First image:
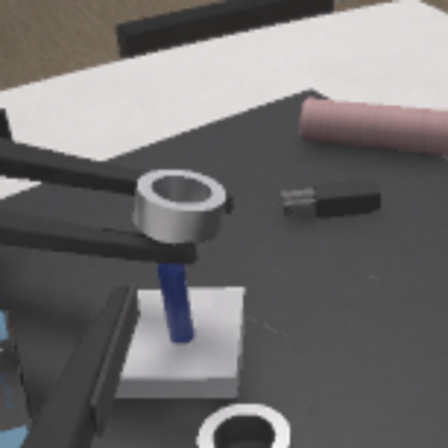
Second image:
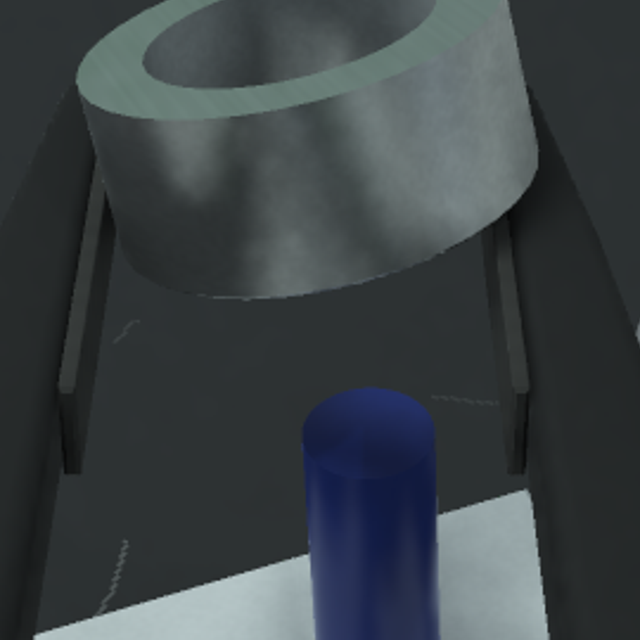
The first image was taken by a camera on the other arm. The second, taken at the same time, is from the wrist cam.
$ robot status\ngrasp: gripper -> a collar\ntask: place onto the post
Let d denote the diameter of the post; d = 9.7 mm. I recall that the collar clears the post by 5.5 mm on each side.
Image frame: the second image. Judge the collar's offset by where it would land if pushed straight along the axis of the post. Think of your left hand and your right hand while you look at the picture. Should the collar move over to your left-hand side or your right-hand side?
It should move over to the right-hand side.

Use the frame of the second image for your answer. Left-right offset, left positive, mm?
1.9 mm

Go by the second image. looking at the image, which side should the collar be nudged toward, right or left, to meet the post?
right

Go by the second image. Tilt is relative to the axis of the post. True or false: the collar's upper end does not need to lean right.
false

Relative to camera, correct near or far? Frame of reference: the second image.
Near

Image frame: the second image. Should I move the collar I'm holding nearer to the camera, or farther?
I should move it nearer.

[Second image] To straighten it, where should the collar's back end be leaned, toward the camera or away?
It should be leaned toward the camera.

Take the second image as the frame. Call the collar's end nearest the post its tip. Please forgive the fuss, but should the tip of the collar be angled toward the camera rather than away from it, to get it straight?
No
